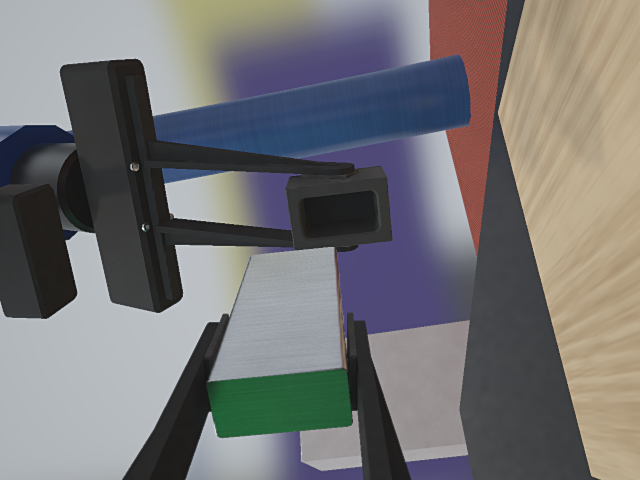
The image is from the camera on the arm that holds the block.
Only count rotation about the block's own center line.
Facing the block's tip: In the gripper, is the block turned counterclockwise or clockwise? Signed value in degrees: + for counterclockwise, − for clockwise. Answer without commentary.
-5
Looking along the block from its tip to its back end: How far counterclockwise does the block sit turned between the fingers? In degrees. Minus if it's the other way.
-5
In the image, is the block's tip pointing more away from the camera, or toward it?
Away
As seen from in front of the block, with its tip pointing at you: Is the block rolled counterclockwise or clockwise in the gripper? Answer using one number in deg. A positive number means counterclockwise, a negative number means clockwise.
-5
